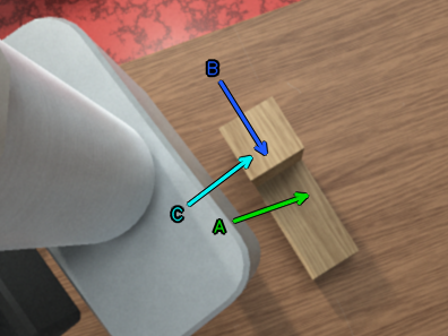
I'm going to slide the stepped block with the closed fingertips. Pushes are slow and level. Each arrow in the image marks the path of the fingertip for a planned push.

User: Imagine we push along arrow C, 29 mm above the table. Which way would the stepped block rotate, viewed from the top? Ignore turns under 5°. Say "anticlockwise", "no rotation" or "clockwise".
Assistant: clockwise
